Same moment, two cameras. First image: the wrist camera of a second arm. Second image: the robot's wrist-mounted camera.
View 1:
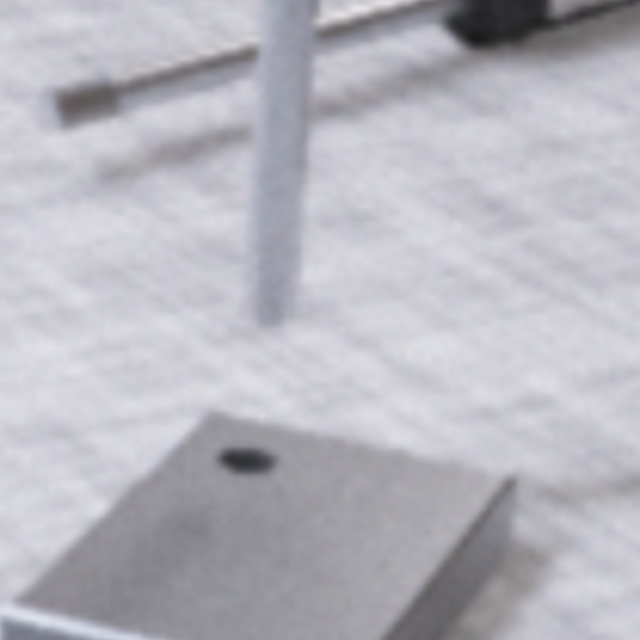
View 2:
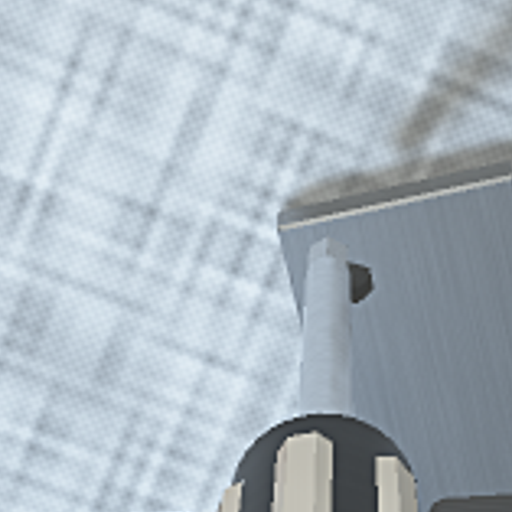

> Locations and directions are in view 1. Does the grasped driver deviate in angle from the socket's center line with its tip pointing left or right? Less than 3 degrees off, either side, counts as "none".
none

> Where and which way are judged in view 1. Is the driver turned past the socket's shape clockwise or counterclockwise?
clockwise

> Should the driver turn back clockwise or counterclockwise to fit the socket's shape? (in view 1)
counterclockwise

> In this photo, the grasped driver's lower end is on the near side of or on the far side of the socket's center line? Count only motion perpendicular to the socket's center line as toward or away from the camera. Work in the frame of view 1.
Far side

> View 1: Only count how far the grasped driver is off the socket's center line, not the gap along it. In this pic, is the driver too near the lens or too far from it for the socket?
Too far

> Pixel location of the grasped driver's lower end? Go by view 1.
(268, 319)

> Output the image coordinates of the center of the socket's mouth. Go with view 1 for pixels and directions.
(247, 460)

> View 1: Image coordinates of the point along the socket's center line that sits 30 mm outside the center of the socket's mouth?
(264, 169)

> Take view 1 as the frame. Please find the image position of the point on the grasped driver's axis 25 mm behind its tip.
(285, 74)

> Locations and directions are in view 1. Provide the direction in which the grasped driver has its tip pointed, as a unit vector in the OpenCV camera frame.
[-0.07, 0.93, 0.37]

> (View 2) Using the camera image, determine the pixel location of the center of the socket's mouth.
(352, 282)

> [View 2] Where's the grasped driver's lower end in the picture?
(328, 256)

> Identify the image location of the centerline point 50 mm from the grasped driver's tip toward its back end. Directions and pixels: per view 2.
(326, 385)

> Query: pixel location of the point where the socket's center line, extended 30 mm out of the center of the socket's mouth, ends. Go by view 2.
(354, 356)

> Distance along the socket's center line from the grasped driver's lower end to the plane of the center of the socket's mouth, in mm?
11.7 mm

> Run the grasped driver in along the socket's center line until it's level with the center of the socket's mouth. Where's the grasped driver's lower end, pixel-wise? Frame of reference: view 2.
(328, 231)

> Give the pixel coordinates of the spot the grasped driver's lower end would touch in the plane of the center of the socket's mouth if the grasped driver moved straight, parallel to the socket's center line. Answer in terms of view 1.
(262, 427)

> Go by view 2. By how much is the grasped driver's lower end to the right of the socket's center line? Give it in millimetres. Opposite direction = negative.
-3.1

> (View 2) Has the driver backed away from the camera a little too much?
No

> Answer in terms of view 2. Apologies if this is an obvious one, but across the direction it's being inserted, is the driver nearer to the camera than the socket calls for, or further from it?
nearer
